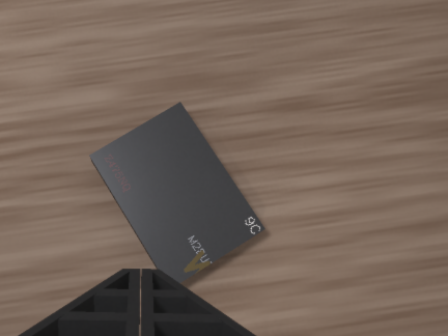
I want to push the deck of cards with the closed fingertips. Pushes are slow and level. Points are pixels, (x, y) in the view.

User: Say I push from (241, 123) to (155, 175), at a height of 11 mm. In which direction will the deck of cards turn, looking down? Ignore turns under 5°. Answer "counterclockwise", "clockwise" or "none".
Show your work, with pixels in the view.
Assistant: In the view, it goes mostly left.
The center of mass is at (174, 194).
The push's line passes above the center of mass.
Pushing left, above the center of mass, turns it counterclockwise.
Answer: counterclockwise
